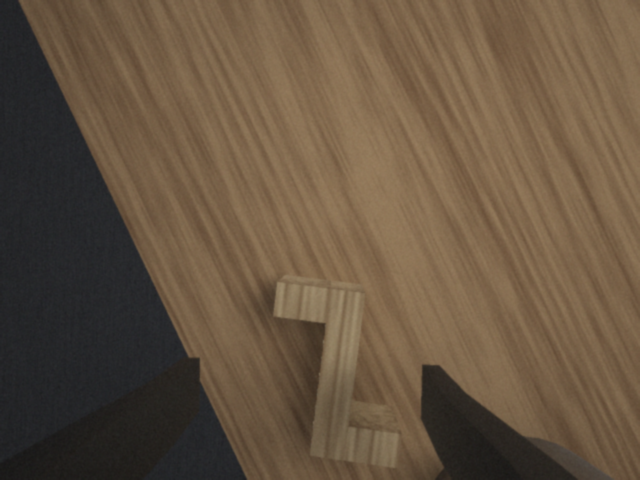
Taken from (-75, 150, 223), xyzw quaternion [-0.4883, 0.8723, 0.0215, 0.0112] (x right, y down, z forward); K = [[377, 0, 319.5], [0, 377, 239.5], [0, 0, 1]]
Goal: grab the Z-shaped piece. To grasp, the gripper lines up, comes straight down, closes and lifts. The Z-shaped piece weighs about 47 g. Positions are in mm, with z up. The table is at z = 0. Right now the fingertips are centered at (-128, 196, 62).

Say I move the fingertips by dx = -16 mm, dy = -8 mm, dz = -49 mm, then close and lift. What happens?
It's held firmly, and lifts cleanly.

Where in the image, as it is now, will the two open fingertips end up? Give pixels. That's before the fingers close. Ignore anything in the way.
(257, 366) and (428, 371)

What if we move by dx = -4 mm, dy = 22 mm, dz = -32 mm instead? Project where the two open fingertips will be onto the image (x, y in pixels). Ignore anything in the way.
(190, 387) and (373, 394)

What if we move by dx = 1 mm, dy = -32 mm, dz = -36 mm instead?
(273, 324) and (457, 329)

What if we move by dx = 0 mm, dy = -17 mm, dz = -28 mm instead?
(248, 344) and (438, 349)

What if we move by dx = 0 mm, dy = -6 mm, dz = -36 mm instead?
(234, 350) and (415, 355)

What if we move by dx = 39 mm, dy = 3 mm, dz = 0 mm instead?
(146, 311) and (366, 317)

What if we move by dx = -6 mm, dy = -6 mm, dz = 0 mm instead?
(219, 389) and (441, 397)

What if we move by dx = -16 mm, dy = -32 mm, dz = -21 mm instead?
(287, 360) and (486, 366)

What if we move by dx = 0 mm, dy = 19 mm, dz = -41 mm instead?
(197, 371) and (372, 377)
